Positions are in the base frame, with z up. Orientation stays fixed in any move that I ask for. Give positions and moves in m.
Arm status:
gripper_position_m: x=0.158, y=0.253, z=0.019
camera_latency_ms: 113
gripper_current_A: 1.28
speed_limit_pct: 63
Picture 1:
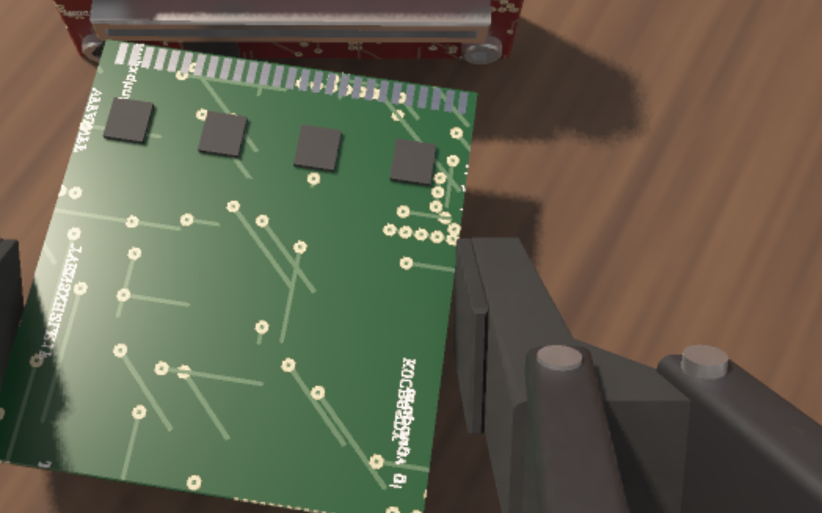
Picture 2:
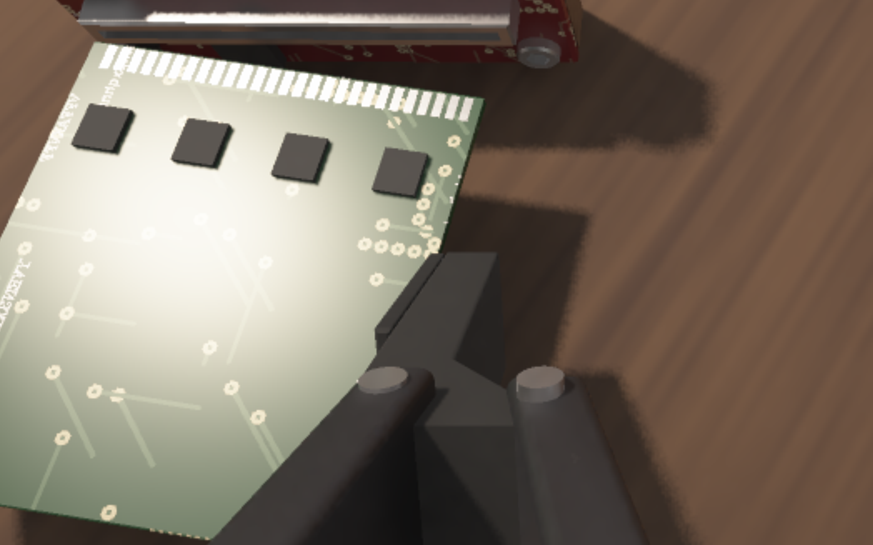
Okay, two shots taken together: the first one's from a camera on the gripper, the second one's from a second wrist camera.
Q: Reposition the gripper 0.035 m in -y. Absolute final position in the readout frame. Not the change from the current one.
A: x=0.158, y=0.218, z=0.019
